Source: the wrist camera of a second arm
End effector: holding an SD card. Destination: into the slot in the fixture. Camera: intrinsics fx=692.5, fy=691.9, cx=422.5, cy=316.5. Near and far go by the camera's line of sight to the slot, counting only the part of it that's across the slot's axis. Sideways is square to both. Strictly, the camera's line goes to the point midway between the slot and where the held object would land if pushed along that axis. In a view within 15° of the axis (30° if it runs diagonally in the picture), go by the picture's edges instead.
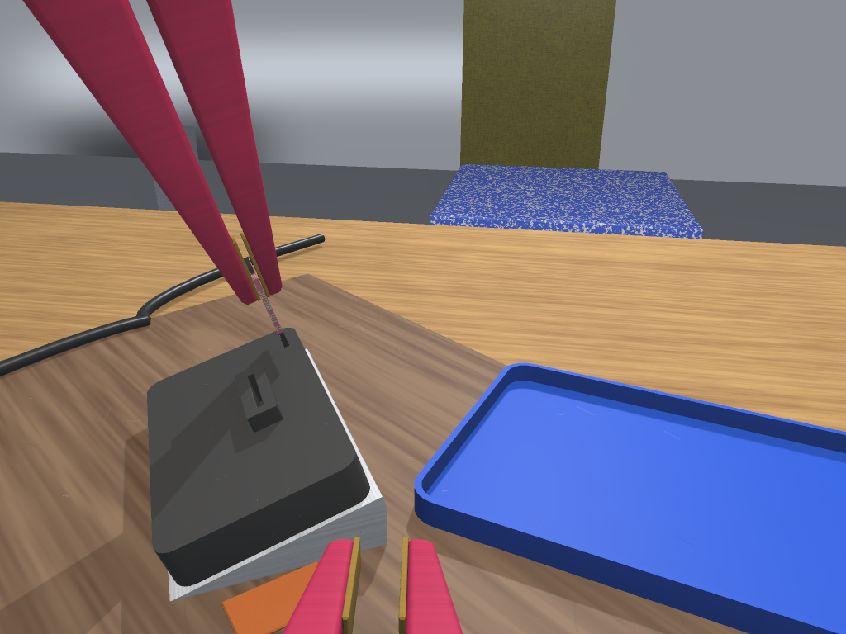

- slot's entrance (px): (254, 389)
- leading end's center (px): (281, 333)
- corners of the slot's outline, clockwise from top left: (247, 375), (253, 373), (263, 404), (256, 407)
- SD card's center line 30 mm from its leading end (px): (252, 272)
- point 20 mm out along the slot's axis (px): (233, 345)
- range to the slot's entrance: 26.2 cm
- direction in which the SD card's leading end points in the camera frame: [0.27, 0.81, 0.51]
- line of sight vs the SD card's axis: 62°
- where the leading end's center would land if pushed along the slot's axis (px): (281, 334)

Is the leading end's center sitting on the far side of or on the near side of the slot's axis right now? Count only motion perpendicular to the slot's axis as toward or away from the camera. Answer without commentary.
far side

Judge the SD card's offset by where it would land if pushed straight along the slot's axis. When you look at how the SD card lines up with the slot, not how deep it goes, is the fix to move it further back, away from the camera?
No

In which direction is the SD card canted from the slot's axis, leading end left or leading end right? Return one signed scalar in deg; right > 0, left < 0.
1

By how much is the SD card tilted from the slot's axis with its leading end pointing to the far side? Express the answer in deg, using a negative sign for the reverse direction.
1

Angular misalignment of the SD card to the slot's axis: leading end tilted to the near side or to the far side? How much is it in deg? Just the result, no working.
far side, 1°

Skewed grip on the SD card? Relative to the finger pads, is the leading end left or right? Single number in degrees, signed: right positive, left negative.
2
